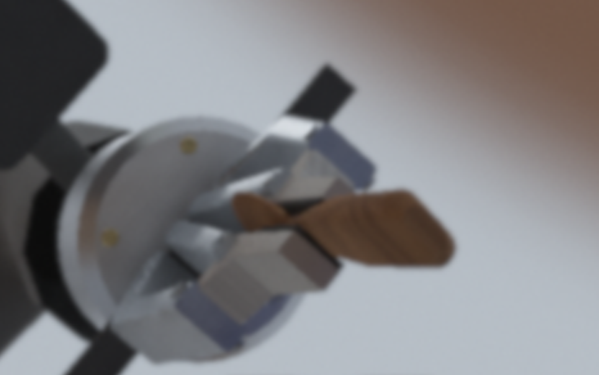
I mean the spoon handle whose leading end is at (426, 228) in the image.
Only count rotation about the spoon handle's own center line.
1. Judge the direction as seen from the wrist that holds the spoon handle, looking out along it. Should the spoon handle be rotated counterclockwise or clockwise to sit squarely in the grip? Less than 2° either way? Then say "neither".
clockwise

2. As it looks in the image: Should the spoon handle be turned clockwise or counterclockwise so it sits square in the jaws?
counterclockwise

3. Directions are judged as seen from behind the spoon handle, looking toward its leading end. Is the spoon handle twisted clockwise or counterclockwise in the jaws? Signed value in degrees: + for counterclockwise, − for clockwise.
5
